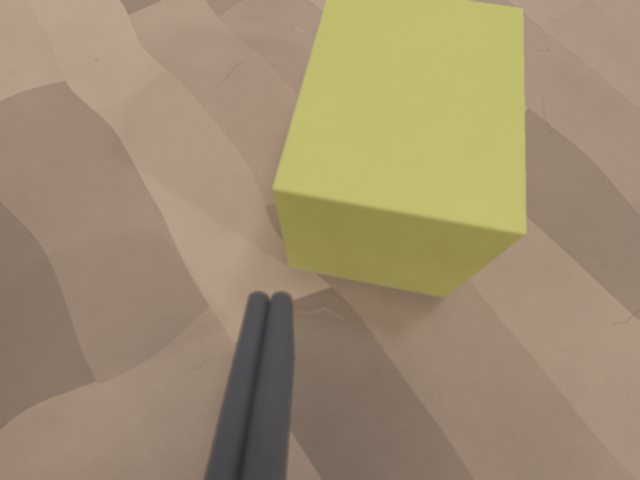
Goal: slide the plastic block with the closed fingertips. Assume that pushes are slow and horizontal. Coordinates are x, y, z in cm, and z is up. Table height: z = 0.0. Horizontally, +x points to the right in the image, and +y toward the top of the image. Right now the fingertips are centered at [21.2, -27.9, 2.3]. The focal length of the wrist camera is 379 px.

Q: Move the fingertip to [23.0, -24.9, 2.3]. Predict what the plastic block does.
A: It slides along with almost no turn.

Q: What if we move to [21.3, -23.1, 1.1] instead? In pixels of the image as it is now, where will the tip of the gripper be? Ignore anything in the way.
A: [287, 174]

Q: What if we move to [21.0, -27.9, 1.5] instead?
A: [266, 335]

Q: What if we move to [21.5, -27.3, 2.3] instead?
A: [288, 306]
